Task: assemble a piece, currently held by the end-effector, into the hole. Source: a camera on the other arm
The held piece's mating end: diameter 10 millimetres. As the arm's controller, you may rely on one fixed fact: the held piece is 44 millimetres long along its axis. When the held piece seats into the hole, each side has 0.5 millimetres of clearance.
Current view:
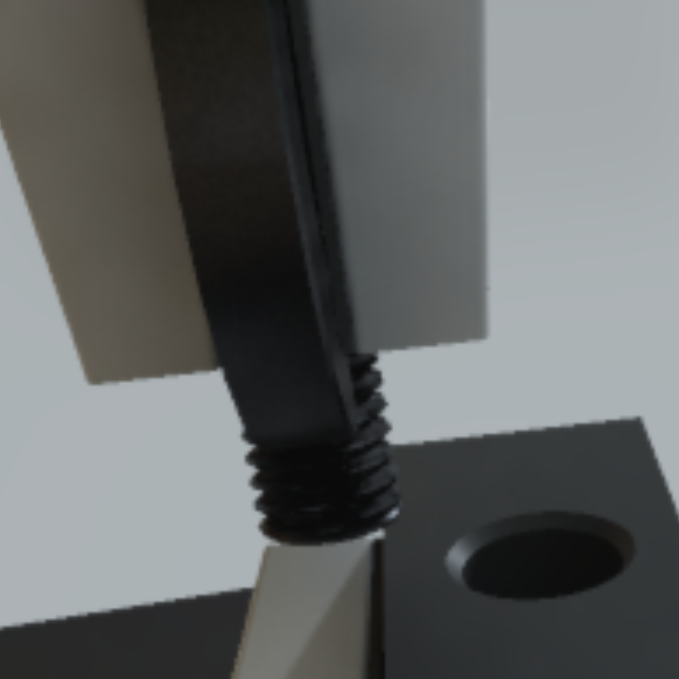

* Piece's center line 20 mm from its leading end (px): [279, 218]
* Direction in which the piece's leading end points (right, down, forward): [0.12, 0.90, 0.41]
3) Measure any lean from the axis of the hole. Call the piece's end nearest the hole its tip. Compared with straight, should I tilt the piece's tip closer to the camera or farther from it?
Farther from the camera.
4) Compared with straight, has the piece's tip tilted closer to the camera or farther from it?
Closer to the camera.
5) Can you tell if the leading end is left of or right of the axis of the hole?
Left
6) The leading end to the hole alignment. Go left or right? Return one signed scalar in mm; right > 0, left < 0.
+13.8
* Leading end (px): [332, 522]
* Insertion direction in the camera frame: [0.09, 0.85, 0.52]
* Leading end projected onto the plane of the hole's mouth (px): [340, 570]
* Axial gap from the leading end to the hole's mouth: 3.7 mm
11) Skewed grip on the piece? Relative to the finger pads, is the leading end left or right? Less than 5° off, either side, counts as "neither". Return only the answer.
neither
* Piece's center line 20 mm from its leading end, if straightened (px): [282, 225]
